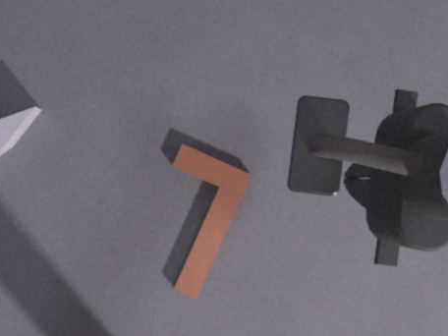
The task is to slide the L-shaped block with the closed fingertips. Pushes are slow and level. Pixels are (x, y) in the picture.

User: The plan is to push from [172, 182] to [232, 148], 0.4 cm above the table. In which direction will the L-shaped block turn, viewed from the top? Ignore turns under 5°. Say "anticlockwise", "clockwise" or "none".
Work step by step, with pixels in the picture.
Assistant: In the picture, it goes mostly right.
The center of mass is at [209, 213].
The push's line passes above the center of mass.
Pushing right, above the center of mass, turns it clockwise.
Answer: clockwise
